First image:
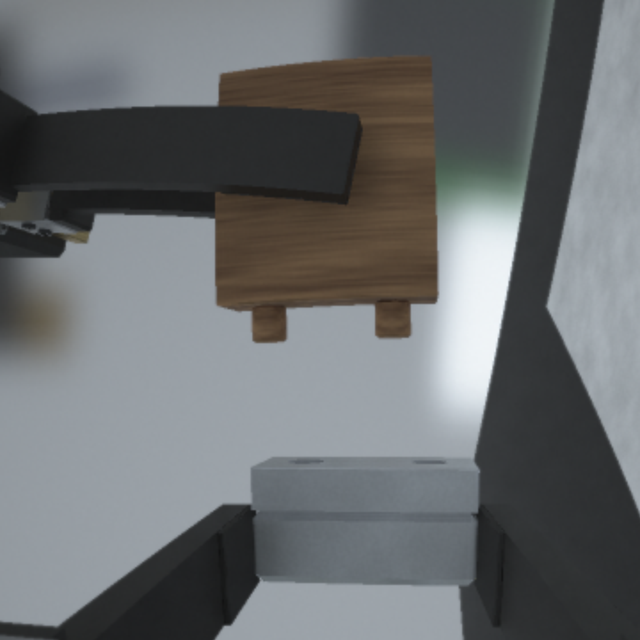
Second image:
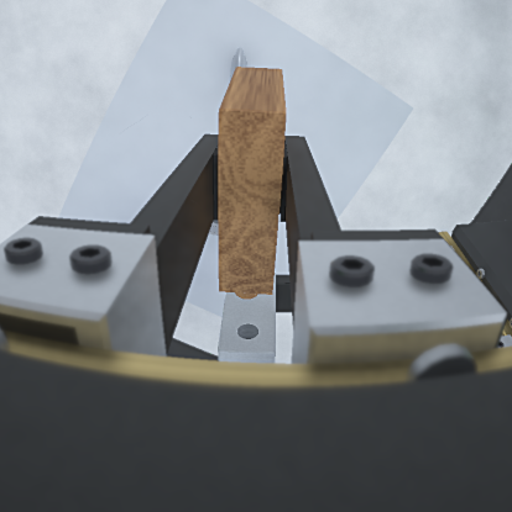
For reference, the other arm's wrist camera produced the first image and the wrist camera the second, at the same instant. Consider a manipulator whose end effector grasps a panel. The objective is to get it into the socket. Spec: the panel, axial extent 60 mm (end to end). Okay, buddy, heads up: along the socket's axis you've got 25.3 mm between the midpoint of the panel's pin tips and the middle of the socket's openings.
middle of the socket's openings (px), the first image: [366, 461]
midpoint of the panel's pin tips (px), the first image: [330, 339]
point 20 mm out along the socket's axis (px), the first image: [366, 364]
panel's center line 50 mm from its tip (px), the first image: [328, 113]
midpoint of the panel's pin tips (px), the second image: [248, 266]
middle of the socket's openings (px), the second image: [249, 307]
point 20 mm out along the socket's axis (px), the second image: [249, 265]
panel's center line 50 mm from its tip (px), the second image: [254, 120]
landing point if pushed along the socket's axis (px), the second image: [249, 320]
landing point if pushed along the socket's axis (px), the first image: [331, 461]
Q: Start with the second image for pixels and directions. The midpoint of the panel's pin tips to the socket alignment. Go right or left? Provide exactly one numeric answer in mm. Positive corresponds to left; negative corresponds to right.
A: 0
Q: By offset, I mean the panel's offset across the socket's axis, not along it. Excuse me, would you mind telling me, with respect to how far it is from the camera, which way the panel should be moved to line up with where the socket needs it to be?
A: Farther from the camera
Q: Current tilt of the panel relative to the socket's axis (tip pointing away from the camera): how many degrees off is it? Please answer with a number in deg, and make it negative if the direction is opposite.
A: 1
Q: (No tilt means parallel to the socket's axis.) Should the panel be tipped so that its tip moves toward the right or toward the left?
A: Its tip should move toward the right.
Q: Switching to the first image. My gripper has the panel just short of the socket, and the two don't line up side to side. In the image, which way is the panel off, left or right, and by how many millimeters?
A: Left, 7 mm
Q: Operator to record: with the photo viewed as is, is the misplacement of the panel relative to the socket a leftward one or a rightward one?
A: Leftward
